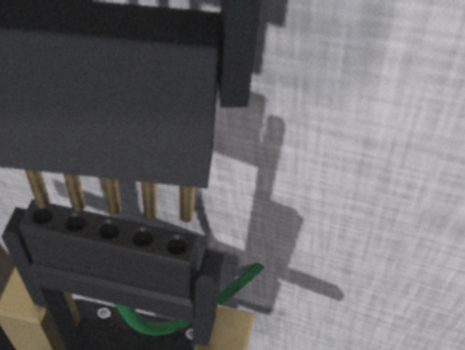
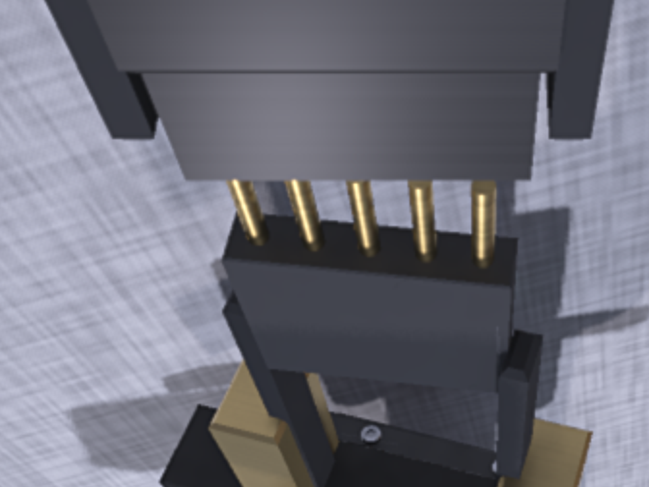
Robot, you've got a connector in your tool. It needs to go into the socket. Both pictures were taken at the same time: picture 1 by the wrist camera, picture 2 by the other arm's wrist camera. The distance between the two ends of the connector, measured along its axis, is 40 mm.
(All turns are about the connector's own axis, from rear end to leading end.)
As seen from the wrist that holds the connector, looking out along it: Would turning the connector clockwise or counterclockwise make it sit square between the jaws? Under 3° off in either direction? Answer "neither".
Counterclockwise

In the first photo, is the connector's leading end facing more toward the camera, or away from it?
Away

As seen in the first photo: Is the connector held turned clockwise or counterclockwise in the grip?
Clockwise

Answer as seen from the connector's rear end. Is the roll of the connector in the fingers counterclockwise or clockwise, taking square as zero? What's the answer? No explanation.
Clockwise
